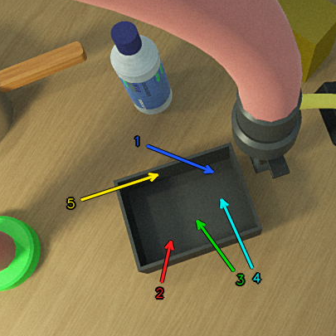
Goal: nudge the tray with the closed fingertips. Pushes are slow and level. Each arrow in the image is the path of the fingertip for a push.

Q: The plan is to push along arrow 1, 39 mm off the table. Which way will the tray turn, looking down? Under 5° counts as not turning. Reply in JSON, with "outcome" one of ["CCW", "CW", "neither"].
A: {"outcome": "CW"}
